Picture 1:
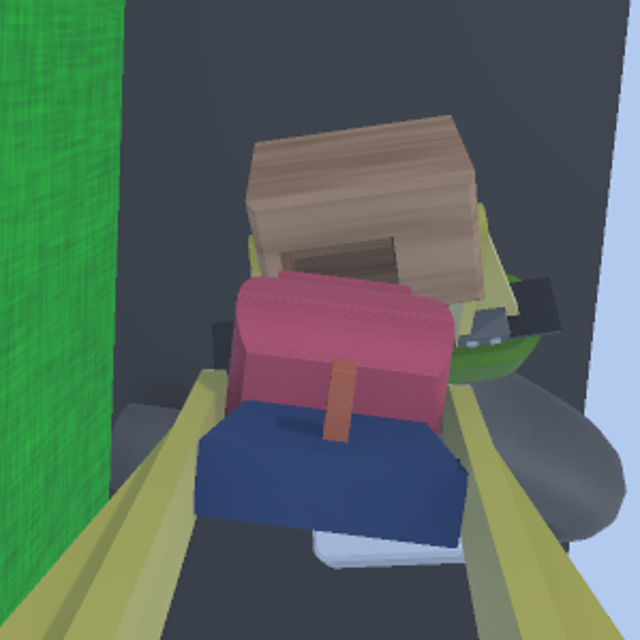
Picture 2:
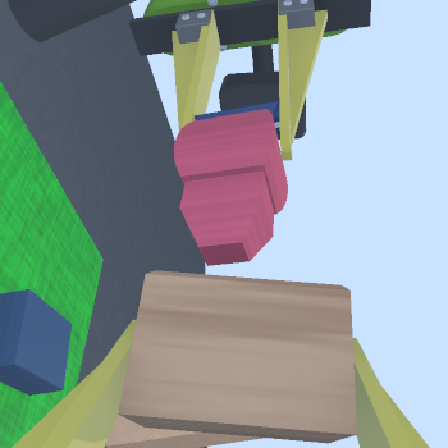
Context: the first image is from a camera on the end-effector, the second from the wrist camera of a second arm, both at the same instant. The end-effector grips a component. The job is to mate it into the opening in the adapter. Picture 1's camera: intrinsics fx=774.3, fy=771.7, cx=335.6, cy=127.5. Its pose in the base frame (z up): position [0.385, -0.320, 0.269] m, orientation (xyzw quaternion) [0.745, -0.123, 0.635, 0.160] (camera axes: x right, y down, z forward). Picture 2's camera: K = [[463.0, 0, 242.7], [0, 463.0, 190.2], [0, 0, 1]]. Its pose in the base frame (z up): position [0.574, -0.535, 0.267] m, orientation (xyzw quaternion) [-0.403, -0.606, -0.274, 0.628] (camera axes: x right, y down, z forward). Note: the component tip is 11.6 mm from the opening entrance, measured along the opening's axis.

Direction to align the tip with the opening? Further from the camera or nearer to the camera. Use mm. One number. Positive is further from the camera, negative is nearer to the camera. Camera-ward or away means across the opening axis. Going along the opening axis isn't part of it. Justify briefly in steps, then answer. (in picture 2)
Picture 2: tip at (224, 254), opening at (220, 289)
Picture 1: tip at (340, 297), opening at (341, 277)
Let g be the gap along the axis, d the offset away from picture 2's camera, and s the offset to the right in picture 2
s ≈ 0.0 mm
In picture 2 it looks 9.9 mm out along the axis: 0.95 g - 0.32 d = 9.9
In picture 1 it looks 4.0 mm out along the axis: 0.56 g - 0.82 d - 0.12 s = 4.0
Solving: g = 11.4 mm, d = 2.9 mm
So: -2.9
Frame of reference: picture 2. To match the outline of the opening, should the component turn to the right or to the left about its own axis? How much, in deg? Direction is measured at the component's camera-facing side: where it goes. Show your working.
Across its tip, its midline runs from (203, 256) to (246, 252)
Matched to the opening, that would run from (202, 253) to (246, 255)
So it's rolled about 15° to the left
So: 15° right
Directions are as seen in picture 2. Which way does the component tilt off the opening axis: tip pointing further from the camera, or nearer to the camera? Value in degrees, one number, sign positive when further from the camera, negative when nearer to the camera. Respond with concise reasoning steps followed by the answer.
Tip at (224, 254)
50 mm back along its center line: (235, 146)
If it were straight, that would be at (238, 118)
The difference has a component of 23.6 px further from the camera
At about 1.77 px/mm, that's 23.6 / 1.77 = 13.3 mm
Its tail end leans asin(13.3 / 50) = 15° that way, so its tip points nearer to the camera
So: -15
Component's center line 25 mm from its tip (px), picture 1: (337, 348)
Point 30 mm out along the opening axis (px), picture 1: (347, 369)
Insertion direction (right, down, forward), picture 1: [-0.03, -0.40, 0.92]
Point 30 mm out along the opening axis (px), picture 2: (230, 193)
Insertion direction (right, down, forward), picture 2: [-0.08, 0.85, -0.52]
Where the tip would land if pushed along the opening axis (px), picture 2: (220, 293)
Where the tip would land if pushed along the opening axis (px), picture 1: (338, 266)
